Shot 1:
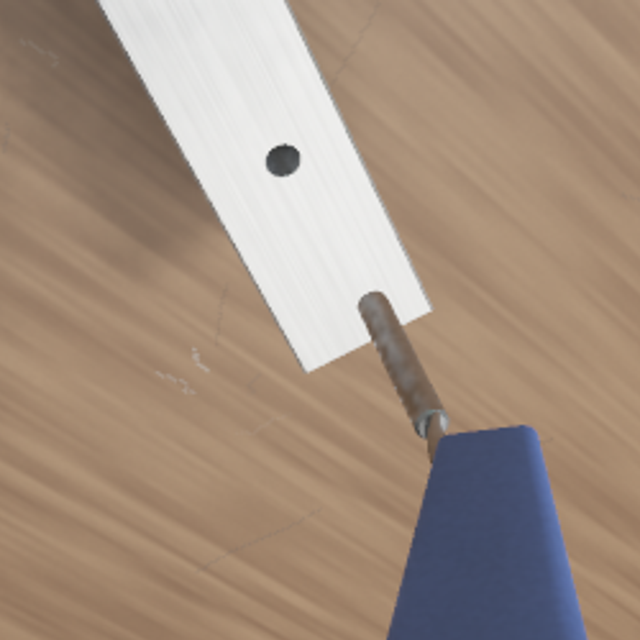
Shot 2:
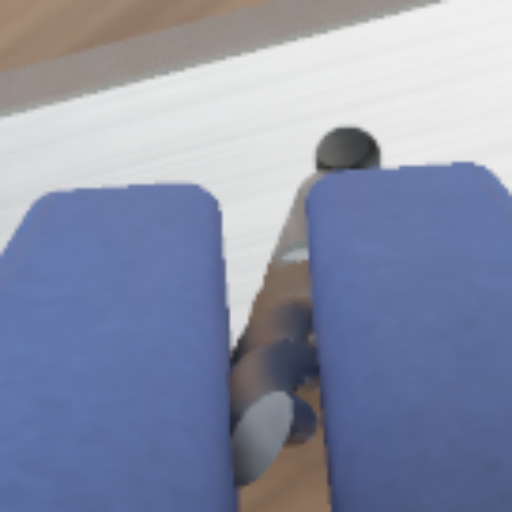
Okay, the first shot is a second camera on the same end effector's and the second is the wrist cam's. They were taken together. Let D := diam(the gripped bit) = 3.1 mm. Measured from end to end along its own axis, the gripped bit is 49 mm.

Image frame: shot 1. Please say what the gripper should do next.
Tilt the gripped bit's back end 4° to the far side, pivoting on its leading end. Shift the gripped bit 2.2 mm left and 1.8 mm to the far side. Then guide it straight in.
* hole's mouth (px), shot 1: x=283, y=160
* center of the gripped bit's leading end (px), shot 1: x=372, y=304
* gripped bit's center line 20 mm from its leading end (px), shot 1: x=426, y=414
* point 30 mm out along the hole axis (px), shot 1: x=351, y=311
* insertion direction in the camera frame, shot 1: [-0.29, -0.66, 0.70]
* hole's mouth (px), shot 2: x=348, y=159
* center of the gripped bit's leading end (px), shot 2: x=328, y=203
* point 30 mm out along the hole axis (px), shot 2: x=374, y=231
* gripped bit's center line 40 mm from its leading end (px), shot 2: x=276, y=376
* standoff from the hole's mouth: 32.9 mm
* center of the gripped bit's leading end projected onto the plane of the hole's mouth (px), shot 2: x=309, y=130
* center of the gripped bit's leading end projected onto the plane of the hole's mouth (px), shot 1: x=295, y=138
